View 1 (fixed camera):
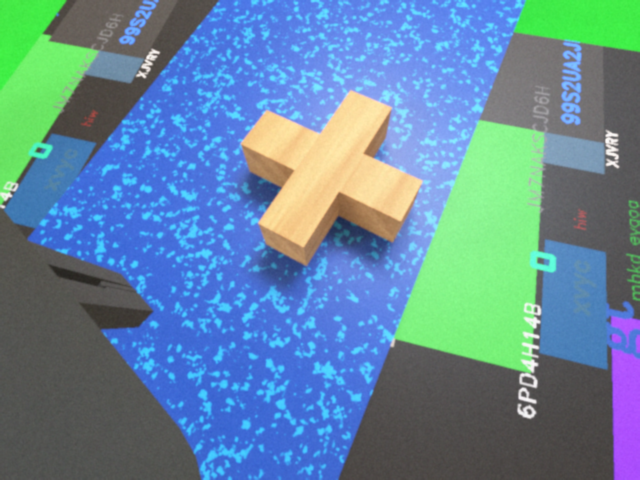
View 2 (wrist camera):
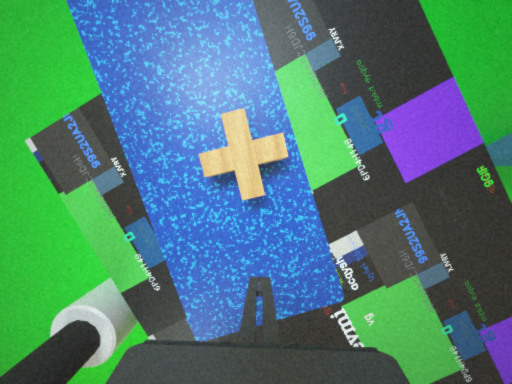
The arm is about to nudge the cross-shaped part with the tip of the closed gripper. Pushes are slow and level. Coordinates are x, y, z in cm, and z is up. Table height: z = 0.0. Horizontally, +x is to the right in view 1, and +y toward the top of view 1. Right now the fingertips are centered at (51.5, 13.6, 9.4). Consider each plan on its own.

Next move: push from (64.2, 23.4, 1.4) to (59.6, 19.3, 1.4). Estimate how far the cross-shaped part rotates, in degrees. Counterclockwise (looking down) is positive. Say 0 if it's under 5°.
-38

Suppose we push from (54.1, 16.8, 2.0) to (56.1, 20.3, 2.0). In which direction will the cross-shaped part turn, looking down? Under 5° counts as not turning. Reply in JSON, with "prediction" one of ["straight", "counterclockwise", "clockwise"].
{"prediction": "straight"}

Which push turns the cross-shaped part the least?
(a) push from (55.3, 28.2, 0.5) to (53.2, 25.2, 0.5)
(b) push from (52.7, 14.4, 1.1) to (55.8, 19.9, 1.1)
(b)
